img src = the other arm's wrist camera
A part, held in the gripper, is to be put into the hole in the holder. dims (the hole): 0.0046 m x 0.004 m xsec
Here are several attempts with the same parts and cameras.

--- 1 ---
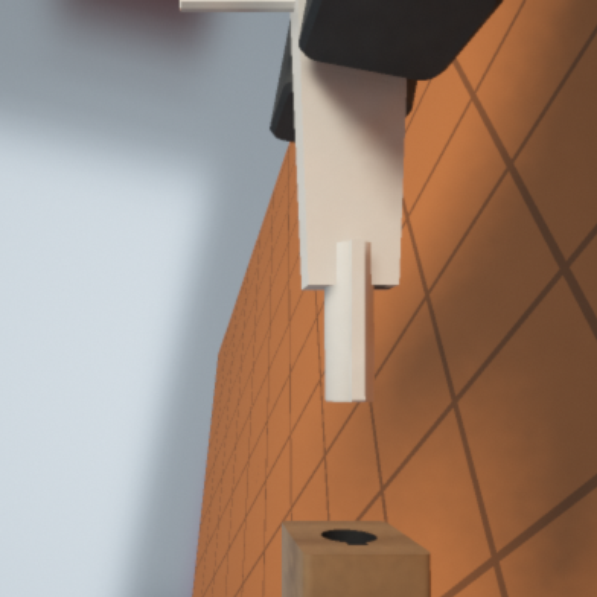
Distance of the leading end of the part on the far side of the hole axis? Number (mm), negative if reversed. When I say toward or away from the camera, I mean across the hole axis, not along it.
0

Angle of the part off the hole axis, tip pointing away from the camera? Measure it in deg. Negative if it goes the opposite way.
0

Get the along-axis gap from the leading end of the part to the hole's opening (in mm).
10

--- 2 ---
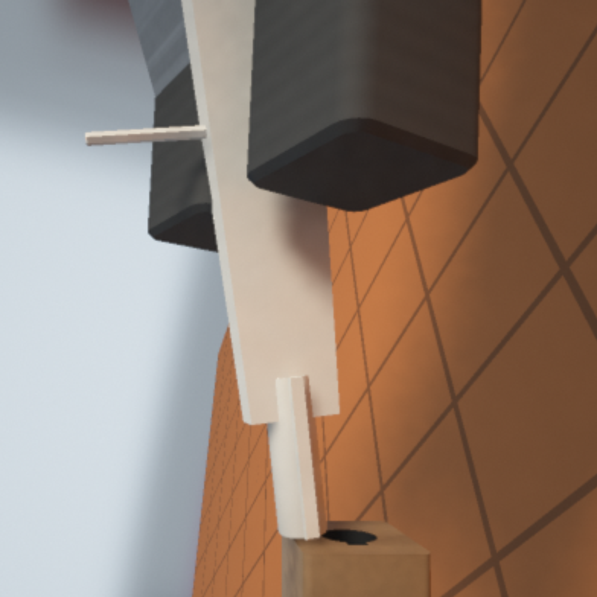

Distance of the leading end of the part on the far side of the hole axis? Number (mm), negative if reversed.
-1

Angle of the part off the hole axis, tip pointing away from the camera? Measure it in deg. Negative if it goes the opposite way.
4

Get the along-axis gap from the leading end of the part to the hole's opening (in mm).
0

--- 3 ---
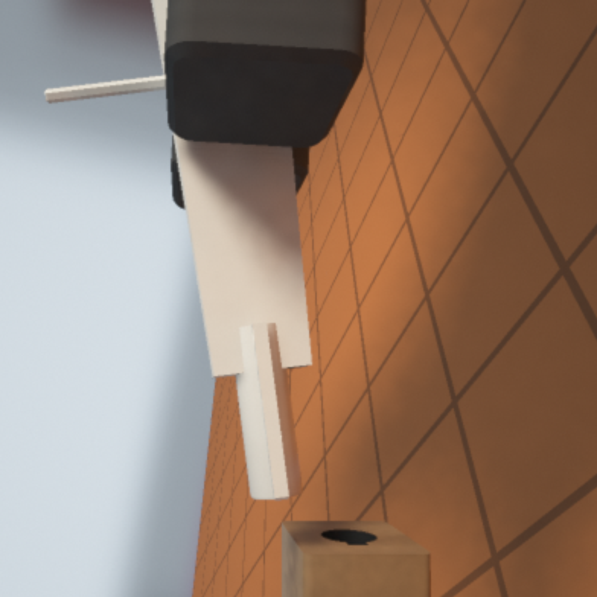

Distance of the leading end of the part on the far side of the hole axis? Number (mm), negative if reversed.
-5

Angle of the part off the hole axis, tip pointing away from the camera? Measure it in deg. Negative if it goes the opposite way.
-1

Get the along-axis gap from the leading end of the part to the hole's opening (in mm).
4

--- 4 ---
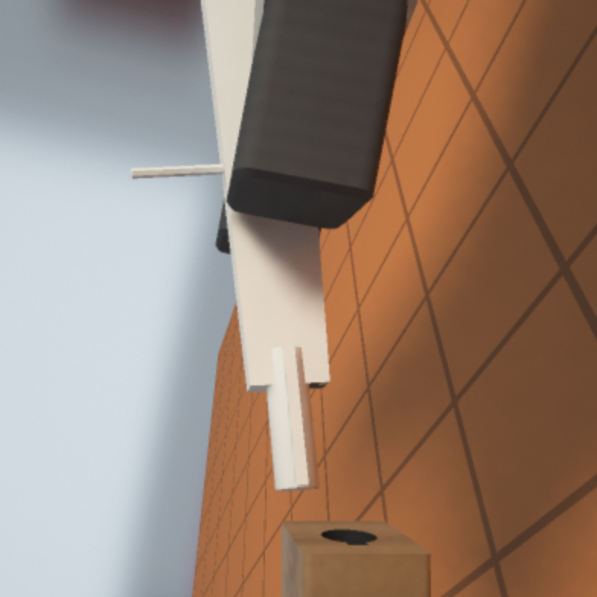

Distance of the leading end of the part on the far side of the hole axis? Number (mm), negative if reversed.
3

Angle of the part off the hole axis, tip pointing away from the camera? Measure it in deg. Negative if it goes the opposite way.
-13

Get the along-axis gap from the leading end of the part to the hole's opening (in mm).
3

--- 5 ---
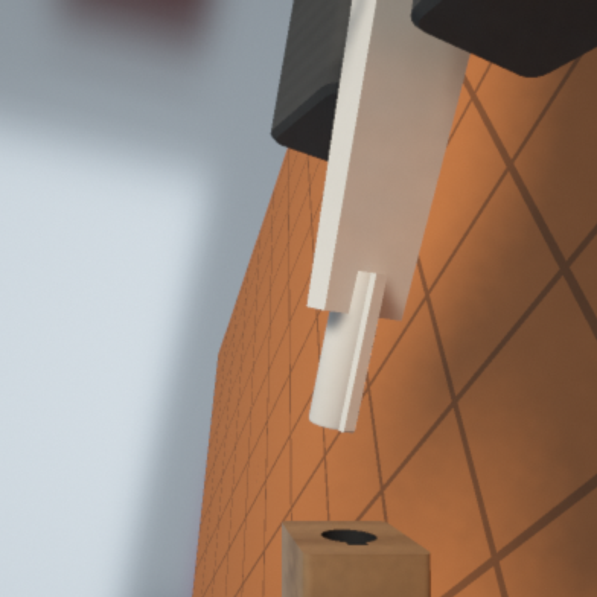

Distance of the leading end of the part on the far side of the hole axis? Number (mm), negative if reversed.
1

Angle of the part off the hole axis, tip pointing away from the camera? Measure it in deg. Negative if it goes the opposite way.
9

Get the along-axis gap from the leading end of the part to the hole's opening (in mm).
8
